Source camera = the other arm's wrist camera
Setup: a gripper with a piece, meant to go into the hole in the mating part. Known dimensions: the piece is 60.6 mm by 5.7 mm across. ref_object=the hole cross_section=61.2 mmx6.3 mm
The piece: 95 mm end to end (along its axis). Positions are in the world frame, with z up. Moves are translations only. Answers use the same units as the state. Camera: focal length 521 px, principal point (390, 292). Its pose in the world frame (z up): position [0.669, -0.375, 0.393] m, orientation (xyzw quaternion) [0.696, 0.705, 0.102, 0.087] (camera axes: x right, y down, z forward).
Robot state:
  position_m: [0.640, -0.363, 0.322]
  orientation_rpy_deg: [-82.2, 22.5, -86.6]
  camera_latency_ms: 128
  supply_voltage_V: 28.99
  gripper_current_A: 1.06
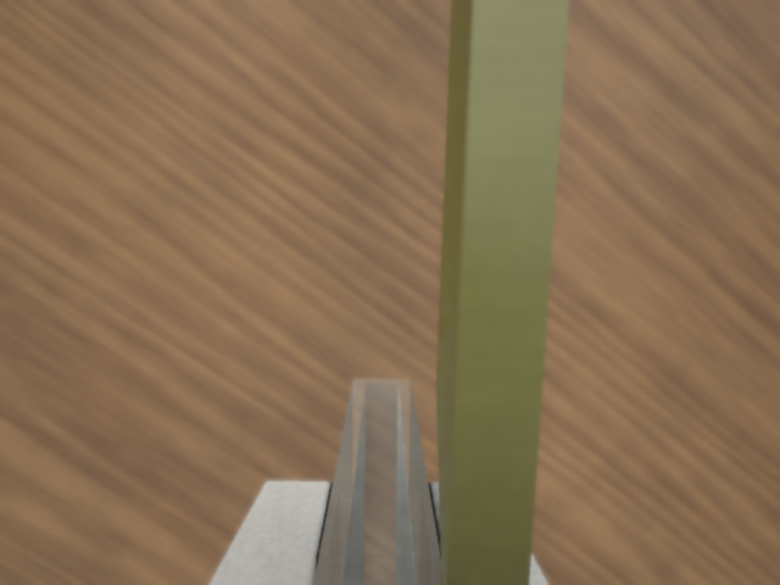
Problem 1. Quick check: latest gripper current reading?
1.06 A
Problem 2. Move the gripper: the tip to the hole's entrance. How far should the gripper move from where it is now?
[0.001, -0.010, -0.003]
